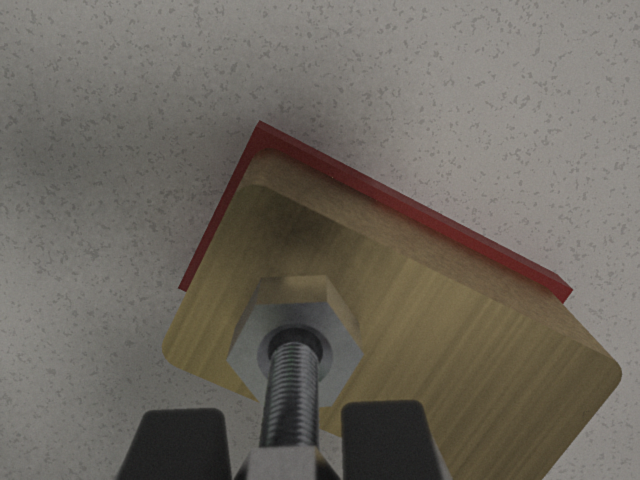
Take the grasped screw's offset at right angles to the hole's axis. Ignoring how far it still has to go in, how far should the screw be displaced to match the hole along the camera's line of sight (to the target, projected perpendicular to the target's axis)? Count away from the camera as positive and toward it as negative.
+0.6 mm

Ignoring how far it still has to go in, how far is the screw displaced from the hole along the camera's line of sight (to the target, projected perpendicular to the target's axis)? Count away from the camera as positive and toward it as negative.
-0.6 mm
